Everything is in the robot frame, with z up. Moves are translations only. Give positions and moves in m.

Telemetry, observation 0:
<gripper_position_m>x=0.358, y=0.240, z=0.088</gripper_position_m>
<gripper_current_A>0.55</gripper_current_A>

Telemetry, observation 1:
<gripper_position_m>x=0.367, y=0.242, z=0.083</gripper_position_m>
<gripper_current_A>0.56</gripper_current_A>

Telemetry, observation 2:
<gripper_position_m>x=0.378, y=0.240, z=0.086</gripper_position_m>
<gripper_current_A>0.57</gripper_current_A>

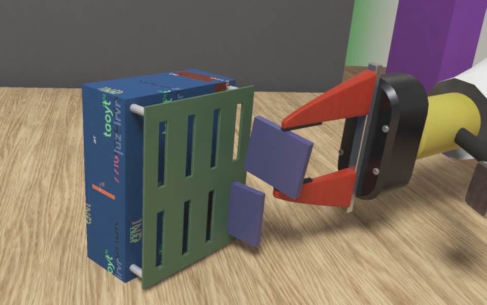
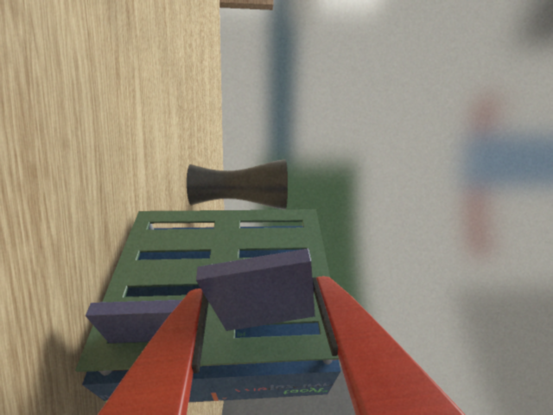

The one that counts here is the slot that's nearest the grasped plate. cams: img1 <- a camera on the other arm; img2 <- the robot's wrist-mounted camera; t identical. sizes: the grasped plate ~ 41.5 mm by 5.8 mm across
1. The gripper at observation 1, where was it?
x=0.367, y=0.242, z=0.083

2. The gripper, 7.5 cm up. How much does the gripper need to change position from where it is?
x=0.000, y=0.000, z=0.075
